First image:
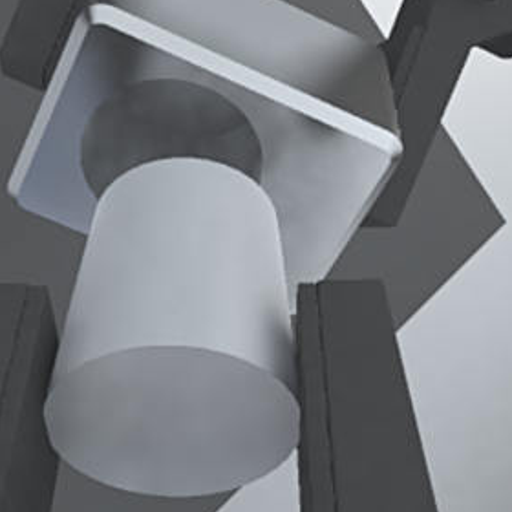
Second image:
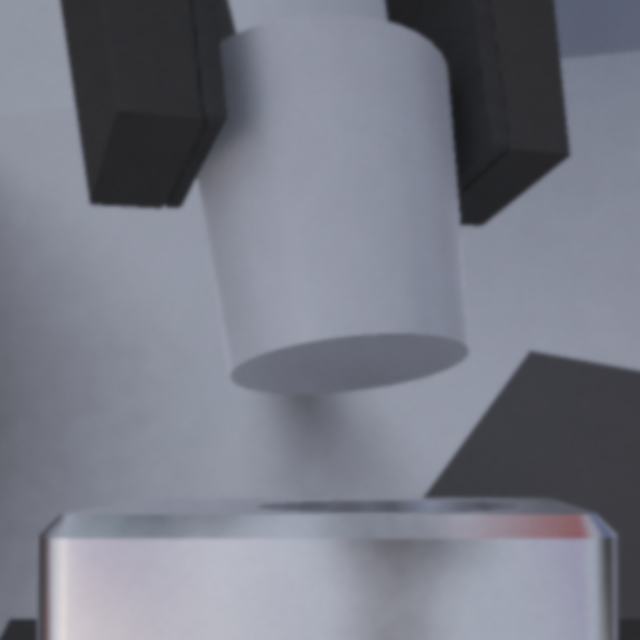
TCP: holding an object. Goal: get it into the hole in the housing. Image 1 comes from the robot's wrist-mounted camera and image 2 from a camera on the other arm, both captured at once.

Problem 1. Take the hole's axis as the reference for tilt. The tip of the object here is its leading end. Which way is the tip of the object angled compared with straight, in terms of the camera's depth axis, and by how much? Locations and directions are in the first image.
Toward the camera, 9°

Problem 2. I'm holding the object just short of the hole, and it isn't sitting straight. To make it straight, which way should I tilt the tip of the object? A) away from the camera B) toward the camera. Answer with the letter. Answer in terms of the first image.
A

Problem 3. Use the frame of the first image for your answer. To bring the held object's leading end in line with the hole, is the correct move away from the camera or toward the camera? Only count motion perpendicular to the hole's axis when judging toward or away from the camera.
toward

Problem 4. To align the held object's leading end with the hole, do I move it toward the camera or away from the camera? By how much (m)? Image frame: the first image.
toward, 0.001 m

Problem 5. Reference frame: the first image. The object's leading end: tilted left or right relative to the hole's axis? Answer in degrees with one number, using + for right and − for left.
-5

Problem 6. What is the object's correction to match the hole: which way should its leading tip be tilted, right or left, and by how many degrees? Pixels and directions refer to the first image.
Right, 5 degrees
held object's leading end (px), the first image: (186, 227)
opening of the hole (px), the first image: (171, 161)
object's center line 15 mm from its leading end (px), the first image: (180, 321)
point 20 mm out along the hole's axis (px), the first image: (149, 248)
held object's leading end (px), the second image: (350, 367)
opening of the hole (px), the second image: (390, 505)
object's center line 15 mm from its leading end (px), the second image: (333, 219)
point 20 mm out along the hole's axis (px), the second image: (391, 299)
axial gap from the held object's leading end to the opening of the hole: 0.013 m
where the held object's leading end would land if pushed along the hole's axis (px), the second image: (350, 505)
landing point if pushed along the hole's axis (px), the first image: (197, 171)
